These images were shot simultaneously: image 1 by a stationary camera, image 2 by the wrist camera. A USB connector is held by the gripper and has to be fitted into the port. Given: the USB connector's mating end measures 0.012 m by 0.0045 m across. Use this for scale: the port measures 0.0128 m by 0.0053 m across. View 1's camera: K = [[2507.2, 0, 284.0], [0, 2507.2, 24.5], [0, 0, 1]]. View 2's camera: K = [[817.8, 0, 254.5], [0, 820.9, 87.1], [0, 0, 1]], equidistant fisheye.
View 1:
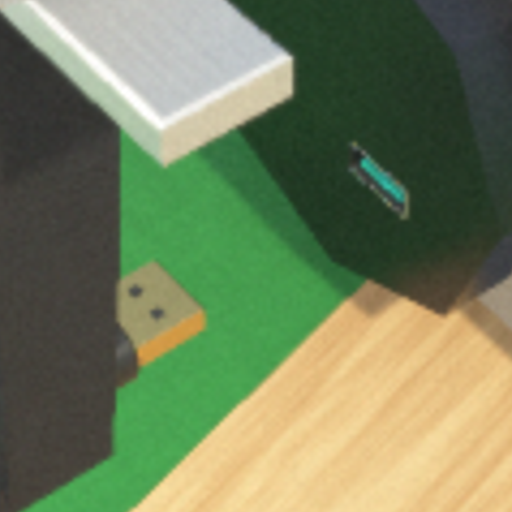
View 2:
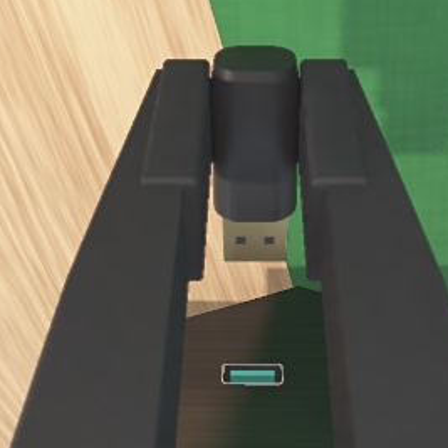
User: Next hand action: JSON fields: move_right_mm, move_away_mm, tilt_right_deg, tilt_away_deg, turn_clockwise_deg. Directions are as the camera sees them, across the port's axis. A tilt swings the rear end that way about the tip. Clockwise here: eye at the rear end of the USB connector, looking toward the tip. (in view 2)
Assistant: {"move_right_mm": -0.2, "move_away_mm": -0.3, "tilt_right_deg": 1, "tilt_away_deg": 0, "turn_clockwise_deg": 0}
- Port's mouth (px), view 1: [378, 179]
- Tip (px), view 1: [180, 293]
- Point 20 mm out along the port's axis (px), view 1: [270, 241]
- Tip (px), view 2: [255, 254]
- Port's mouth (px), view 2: [252, 374]
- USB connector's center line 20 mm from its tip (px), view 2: [255, 171]
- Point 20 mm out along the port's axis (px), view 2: [253, 313]
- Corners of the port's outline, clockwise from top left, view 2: [223, 364], [281, 365], [281, 383], [223, 383]
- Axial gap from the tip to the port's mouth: 36.1 mm
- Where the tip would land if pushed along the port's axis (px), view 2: [253, 372]
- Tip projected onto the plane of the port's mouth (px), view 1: [377, 180]
